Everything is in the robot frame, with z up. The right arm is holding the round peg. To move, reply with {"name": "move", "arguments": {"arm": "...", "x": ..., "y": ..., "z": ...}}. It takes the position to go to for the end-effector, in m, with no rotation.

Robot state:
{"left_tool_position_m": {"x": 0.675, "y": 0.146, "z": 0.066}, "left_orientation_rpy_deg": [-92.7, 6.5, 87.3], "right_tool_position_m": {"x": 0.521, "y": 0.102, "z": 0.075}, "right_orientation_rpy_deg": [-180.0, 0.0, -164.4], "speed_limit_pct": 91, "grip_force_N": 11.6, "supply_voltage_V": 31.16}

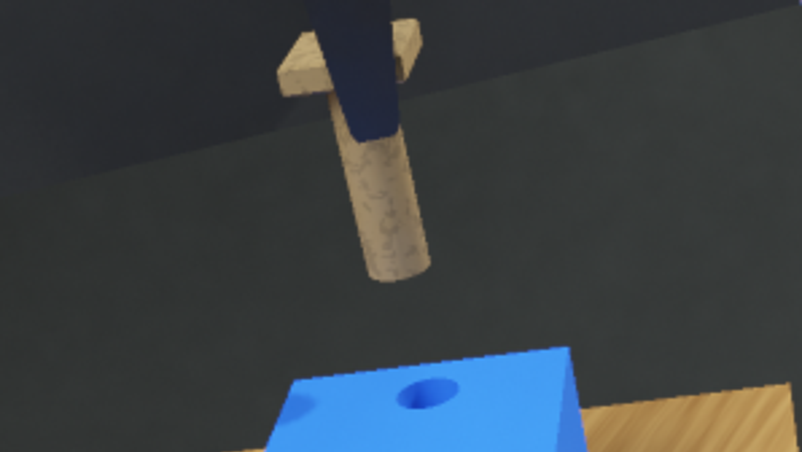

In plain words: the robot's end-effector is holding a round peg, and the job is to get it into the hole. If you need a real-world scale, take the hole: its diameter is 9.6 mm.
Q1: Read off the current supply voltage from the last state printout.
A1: 31.16 V
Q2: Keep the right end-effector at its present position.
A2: {"name": "move", "arguments": {"arm": "right", "x": 0.521, "y": 0.102, "z": 0.075}}
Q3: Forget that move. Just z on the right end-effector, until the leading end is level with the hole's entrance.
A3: {"name": "move", "arguments": {"arm": "right", "x": 0.521, "y": 0.102, "z": 0.058}}
